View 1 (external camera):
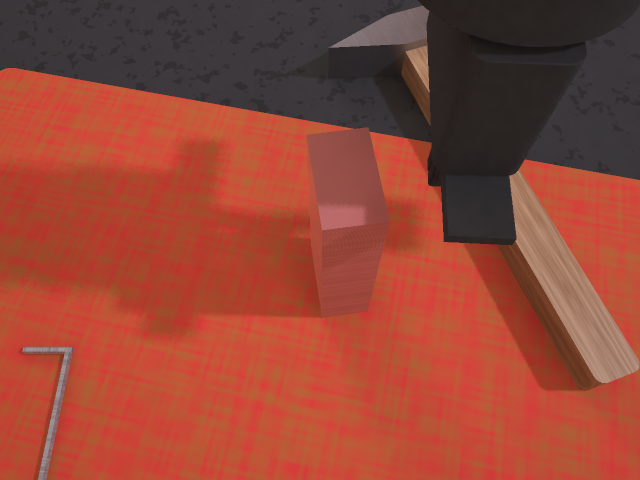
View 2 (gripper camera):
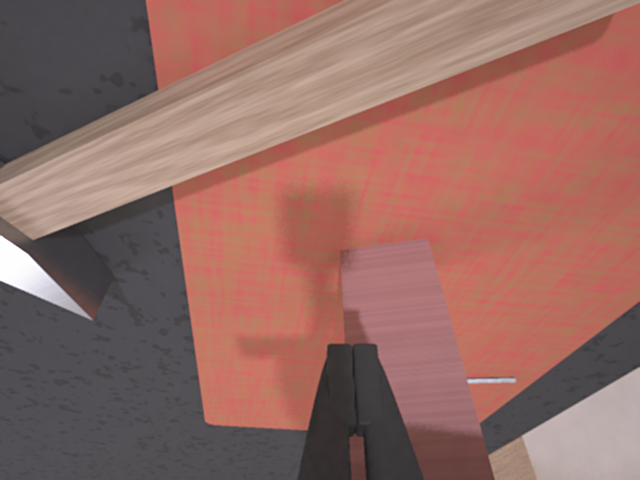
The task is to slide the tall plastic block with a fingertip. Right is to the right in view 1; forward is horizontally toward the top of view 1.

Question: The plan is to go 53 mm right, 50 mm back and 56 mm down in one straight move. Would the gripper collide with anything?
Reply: No
